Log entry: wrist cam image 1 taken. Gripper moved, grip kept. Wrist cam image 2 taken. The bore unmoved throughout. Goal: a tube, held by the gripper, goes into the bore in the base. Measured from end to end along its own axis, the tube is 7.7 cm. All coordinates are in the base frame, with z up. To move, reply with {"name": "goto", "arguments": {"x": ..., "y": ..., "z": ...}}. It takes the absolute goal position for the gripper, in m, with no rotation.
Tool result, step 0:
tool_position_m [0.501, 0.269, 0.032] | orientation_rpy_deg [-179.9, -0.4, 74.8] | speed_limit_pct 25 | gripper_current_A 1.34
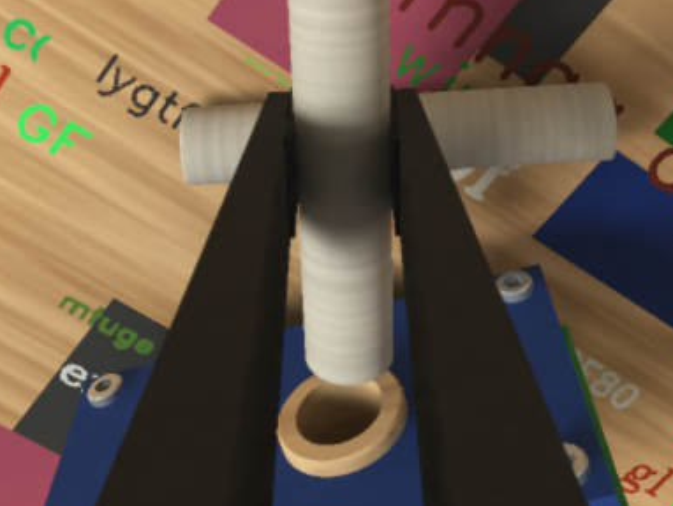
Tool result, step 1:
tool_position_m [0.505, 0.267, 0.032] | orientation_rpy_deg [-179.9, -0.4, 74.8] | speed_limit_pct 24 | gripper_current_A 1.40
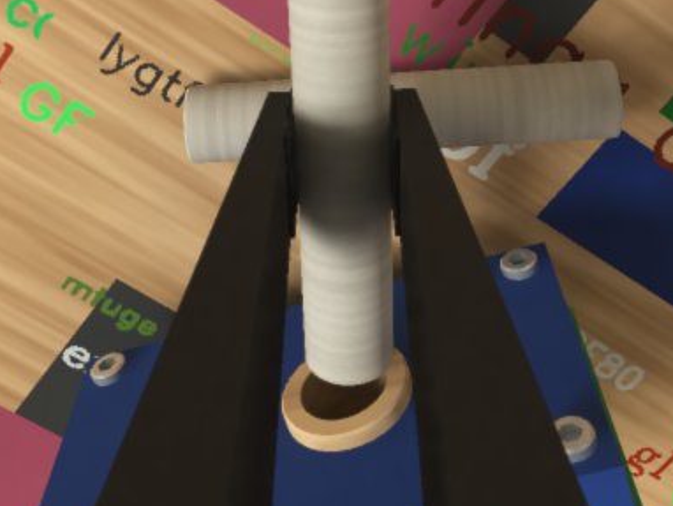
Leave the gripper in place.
{"name": "goto", "arguments": {"x": 0.505, "y": 0.267, "z": 0.032}}
